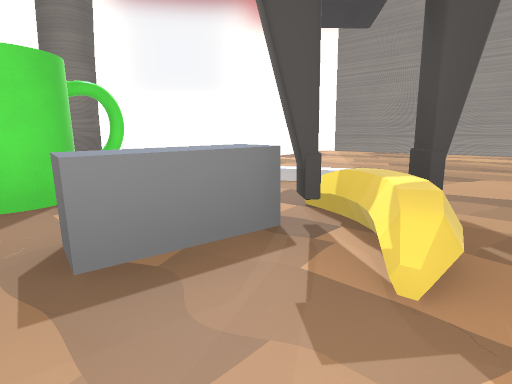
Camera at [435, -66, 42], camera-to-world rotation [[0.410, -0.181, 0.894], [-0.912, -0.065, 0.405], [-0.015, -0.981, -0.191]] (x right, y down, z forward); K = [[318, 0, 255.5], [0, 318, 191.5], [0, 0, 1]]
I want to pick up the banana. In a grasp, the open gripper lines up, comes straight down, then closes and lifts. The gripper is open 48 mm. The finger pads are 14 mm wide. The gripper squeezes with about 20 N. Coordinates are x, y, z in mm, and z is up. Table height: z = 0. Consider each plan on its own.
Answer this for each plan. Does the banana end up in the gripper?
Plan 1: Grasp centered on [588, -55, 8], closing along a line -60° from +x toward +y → Yes.
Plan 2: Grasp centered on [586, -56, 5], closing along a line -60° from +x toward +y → Yes.
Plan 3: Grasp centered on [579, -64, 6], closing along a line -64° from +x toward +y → Yes.
